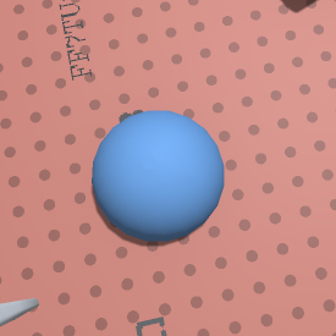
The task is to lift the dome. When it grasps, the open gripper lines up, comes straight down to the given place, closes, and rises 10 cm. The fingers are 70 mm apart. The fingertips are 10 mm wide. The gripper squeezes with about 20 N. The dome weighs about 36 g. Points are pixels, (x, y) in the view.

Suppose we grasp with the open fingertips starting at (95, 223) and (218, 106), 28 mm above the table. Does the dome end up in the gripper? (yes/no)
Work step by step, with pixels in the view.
Way in: clear.
The fingers overlap it by 3 mm from their tips.
They meet a corner or a slope.
That's too steep for friction to hold.
Answer: no
